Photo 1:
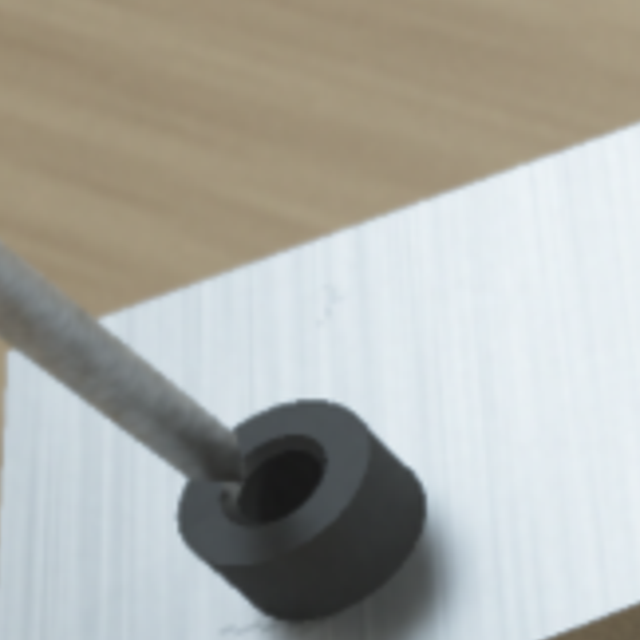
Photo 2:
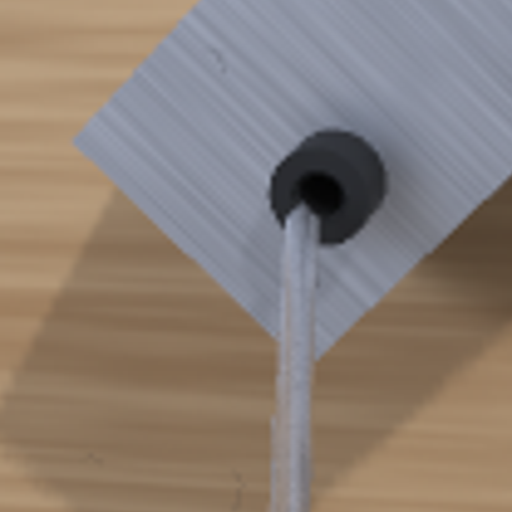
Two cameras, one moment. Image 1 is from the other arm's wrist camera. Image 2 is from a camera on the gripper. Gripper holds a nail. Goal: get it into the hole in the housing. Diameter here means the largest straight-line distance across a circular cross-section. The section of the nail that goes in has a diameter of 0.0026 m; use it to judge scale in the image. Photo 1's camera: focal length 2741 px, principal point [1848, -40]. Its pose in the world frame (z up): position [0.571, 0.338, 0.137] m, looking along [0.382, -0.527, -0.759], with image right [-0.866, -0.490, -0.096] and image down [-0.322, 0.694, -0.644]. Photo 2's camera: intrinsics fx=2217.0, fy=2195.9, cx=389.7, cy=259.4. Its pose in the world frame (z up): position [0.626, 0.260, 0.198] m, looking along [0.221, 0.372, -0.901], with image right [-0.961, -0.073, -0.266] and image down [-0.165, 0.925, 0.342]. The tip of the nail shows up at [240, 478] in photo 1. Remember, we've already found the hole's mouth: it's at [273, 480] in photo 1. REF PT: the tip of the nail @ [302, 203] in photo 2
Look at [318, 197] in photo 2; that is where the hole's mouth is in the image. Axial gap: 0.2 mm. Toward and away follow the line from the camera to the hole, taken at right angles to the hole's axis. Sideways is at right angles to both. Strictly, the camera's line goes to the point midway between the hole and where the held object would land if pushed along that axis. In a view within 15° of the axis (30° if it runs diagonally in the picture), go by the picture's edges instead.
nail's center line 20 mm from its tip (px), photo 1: [41, 322]
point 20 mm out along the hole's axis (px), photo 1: [6, 229]
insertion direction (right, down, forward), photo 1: [0.10, 0.64, 0.76]
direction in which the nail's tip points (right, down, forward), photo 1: [-0.12, 0.47, 0.87]
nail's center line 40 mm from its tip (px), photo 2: [292, 455]
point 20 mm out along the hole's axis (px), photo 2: [238, 282]
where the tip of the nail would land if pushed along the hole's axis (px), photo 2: [303, 203]
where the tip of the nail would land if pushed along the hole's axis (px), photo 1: [243, 481]
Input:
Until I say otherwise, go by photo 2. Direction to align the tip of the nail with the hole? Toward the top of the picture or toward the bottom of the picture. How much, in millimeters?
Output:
up, 0.6 mm
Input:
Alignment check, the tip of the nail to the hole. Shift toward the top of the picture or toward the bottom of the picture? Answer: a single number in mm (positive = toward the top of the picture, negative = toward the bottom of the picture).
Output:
0.6
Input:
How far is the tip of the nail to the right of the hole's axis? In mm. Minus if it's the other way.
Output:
-1.3
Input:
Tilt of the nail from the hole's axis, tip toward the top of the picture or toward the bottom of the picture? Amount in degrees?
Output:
up, 5°
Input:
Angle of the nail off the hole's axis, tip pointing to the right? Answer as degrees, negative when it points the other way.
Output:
-16
